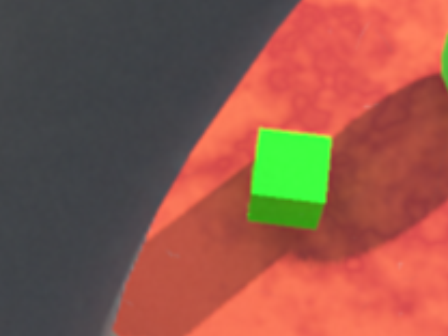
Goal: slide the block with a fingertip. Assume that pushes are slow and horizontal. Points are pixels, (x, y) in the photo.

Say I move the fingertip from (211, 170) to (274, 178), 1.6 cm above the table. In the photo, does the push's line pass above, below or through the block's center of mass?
Through it

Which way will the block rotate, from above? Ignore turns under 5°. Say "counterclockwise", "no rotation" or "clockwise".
no rotation
